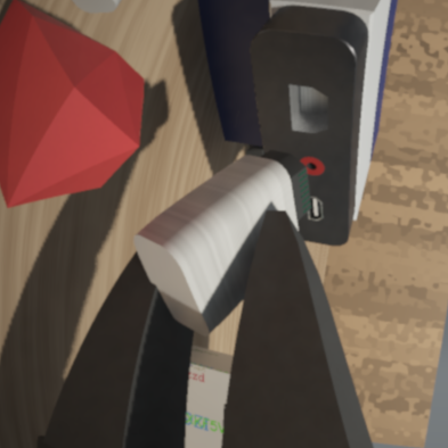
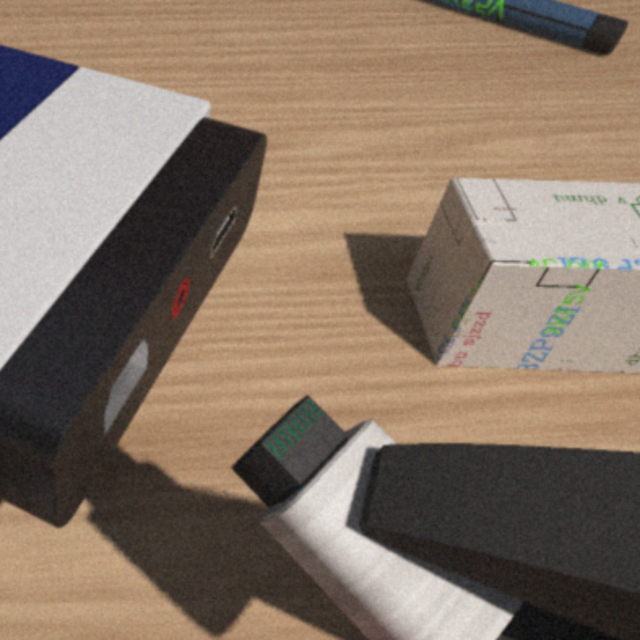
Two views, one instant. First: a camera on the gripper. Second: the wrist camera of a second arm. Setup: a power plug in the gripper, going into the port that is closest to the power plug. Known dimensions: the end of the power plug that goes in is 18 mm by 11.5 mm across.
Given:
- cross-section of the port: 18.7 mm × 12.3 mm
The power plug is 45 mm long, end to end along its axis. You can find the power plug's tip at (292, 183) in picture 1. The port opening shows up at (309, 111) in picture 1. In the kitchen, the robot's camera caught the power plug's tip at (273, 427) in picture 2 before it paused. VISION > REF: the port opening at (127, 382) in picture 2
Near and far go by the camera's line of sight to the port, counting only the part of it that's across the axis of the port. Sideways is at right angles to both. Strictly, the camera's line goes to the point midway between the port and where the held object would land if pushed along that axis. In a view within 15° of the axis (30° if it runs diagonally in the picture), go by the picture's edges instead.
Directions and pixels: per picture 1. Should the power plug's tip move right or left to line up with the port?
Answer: left

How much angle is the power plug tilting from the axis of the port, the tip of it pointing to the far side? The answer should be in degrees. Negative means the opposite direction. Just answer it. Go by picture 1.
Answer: +9

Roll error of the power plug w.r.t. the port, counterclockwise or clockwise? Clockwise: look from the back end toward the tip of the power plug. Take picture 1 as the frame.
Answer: counterclockwise

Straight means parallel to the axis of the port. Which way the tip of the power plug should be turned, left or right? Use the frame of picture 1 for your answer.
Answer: It should be turned to the left.
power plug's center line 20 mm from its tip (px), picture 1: (243, 222)
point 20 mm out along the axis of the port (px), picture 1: (288, 156)
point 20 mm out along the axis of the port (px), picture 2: (224, 423)
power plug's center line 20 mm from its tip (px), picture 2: (357, 514)
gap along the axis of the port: 28.4 mm
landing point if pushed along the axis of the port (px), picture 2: (129, 367)
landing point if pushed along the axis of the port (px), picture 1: (320, 114)
